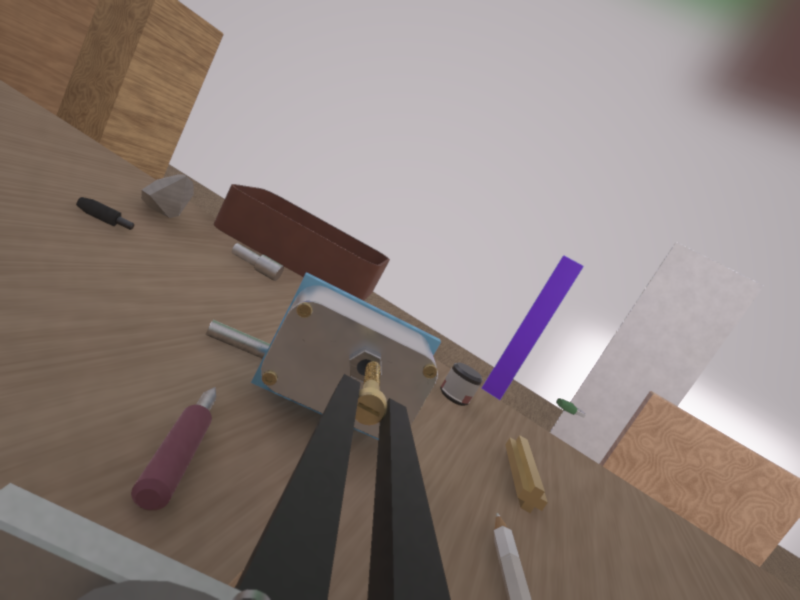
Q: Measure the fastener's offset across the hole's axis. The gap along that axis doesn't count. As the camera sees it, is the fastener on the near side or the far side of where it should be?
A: the near side
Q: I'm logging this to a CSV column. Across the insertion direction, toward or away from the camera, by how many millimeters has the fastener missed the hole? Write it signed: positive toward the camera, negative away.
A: 1.3
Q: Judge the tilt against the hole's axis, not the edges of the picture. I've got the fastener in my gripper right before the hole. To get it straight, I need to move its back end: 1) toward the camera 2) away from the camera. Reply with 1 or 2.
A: 2
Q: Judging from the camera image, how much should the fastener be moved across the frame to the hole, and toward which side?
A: 3.1 mm toward the left
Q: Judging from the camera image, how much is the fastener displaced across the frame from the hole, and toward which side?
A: 3.1 mm toward the right
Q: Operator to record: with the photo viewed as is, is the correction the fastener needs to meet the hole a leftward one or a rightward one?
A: Leftward
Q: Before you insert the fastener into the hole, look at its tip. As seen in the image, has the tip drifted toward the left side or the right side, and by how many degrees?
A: The right side, 3 degrees
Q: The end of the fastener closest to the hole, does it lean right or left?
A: It leans right.
